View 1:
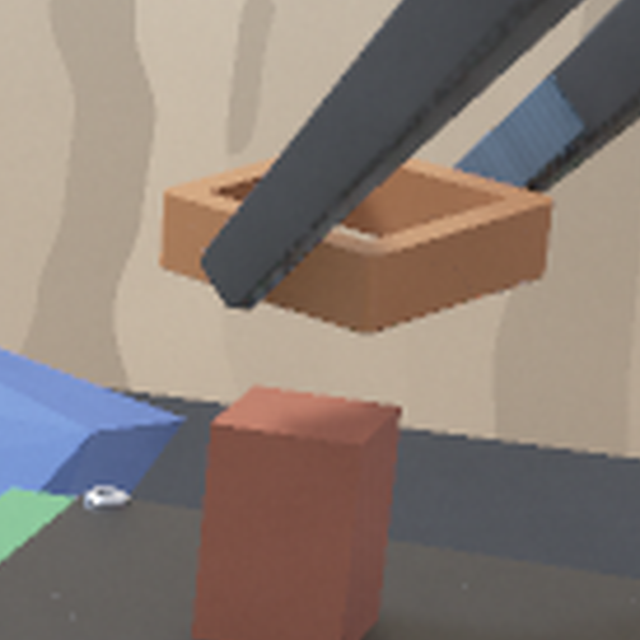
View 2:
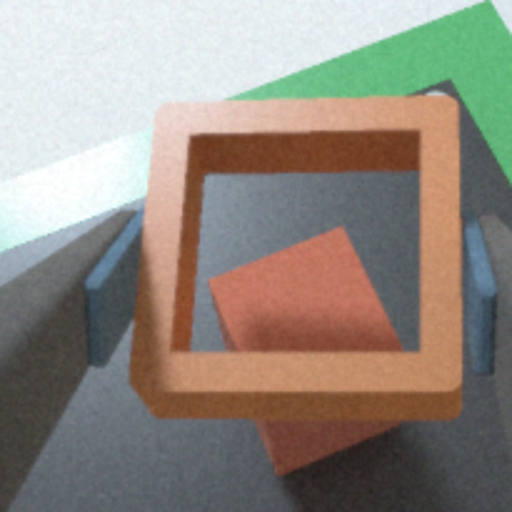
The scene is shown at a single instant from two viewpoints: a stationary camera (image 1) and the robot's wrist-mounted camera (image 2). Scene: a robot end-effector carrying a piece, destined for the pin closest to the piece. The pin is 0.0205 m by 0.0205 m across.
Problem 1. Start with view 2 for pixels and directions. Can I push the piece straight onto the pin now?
Not yet. Swing the piece's back end 4° right, pivoting on its leading end. Turn it 25° counterclockwise, as seen from its back end. Move the piece 3.7 mm away from the camera. Then push it straight on.
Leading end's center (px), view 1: (350, 271)
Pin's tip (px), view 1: (307, 414)
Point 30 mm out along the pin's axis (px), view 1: (329, 195)
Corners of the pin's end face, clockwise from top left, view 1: (210, 422), (254, 385), (402, 406), (362, 445)
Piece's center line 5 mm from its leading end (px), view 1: (353, 235)
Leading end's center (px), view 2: (308, 274)
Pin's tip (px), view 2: (303, 314)
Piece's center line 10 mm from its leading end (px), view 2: (299, 239)
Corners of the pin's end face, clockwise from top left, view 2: (207, 280), (342, 226), (403, 350), (262, 409)
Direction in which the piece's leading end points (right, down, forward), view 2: [0.11, 0.43, 0.90]
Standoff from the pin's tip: 20.2 mm
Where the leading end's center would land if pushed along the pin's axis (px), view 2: (315, 338)
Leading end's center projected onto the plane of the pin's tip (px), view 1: (335, 418)
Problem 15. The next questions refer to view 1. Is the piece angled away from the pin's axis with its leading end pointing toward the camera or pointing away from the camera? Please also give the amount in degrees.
Away, 4°
